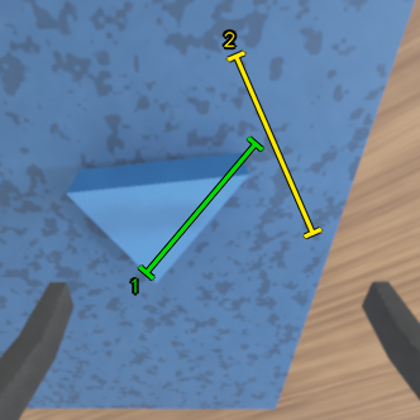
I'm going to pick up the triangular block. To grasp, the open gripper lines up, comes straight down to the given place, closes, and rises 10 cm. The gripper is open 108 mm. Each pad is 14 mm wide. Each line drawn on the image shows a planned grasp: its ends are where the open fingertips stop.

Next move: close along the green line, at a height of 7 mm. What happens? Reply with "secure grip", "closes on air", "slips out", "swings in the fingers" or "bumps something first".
secure grip
